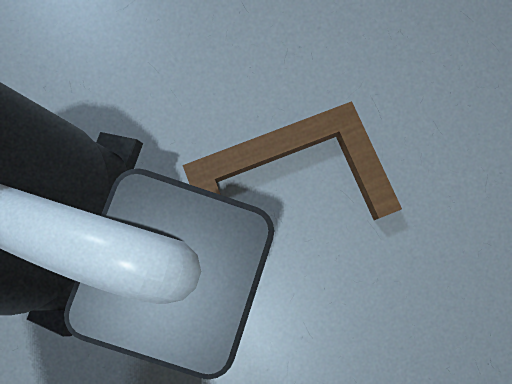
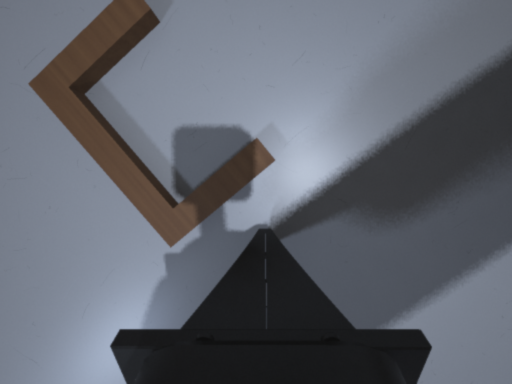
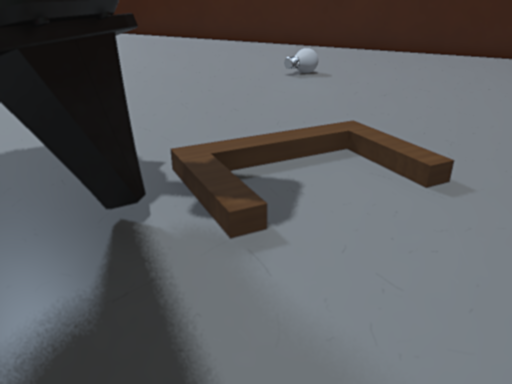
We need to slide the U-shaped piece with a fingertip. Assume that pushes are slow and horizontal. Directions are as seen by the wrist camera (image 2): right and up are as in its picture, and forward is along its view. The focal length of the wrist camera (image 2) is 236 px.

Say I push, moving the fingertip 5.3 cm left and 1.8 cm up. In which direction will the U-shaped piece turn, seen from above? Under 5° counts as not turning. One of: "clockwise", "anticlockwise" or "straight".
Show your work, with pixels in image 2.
The push goes from [265, 239] to [166, 206].
In image 2, it goes mostly left.
The center of mass is at [142, 136].
The push's line passes below the center of mass.
Pushing left, below the center of mass, turns it clockwise.
Answer: clockwise

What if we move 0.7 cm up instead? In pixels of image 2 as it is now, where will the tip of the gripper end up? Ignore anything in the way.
[265, 226]

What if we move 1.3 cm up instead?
[265, 215]
